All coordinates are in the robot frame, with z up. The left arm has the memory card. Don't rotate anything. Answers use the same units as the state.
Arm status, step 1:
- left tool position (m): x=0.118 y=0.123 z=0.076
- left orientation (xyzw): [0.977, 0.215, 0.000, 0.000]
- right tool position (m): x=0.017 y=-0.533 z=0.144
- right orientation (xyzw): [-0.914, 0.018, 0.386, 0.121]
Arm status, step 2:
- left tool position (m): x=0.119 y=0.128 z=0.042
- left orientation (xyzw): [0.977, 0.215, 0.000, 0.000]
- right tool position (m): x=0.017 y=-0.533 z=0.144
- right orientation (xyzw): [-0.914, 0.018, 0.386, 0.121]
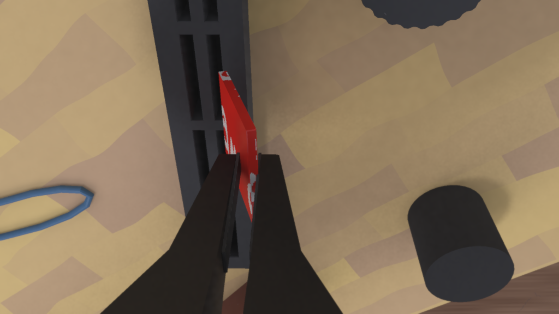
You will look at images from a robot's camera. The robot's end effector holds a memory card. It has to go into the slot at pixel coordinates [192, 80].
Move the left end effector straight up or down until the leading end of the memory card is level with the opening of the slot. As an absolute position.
x=0.119 y=0.128 z=0.038
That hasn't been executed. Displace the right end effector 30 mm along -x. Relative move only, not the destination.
x=-0.030 y=0.000 z=0.000
